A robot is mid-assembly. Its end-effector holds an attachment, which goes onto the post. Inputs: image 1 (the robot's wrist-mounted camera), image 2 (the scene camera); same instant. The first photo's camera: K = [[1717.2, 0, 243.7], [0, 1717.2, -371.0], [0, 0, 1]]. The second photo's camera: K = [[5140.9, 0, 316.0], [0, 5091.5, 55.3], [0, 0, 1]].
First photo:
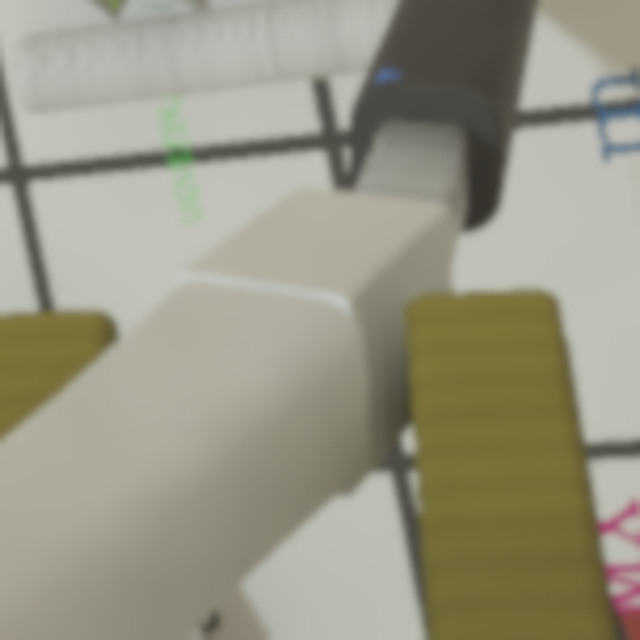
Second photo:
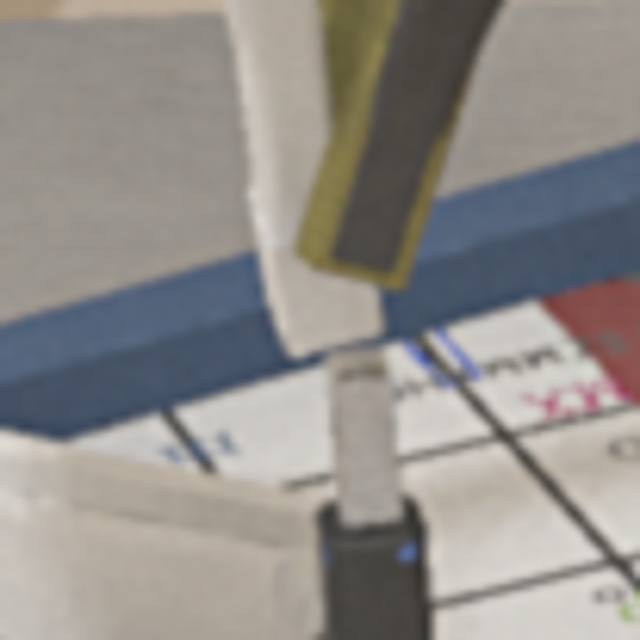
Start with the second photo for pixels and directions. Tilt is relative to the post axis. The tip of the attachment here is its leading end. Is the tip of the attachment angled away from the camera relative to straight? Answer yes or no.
yes
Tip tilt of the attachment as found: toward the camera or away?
As found, the tip is tilted 14° away from the camera.
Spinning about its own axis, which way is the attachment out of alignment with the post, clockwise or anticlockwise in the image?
It's out anticlockwise.
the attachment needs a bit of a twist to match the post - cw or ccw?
cw
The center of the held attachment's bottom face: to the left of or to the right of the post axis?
Left
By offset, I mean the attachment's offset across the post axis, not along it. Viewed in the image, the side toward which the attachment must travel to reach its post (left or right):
Right
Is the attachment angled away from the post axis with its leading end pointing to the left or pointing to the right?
Right
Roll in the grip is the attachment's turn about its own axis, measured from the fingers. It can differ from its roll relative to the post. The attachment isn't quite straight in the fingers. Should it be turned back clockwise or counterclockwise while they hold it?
It should be turned back counterclockwise, 2 degrees.
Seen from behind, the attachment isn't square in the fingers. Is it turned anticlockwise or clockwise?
clockwise
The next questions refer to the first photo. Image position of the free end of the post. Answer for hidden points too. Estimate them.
(387, 284)
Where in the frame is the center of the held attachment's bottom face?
(373, 279)
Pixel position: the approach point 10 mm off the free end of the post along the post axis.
(366, 353)
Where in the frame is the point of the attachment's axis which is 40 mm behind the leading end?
(74, 553)
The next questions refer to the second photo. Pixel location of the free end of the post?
(357, 358)
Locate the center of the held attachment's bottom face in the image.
(326, 317)
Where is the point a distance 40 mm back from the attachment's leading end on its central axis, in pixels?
(282, 68)
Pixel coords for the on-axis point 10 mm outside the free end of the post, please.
(352, 287)
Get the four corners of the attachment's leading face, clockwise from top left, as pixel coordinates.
(268, 300), (361, 275), (385, 334), (290, 359)
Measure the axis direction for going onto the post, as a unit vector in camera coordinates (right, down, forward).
[0.07, 0.92, 0.40]
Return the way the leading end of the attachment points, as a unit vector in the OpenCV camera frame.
[0.13, 0.78, 0.61]
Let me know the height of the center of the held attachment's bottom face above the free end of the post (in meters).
0.0063 m
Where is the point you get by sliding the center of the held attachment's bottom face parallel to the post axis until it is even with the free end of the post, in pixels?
(330, 362)
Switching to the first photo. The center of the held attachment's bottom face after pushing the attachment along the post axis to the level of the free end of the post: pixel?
(386, 239)
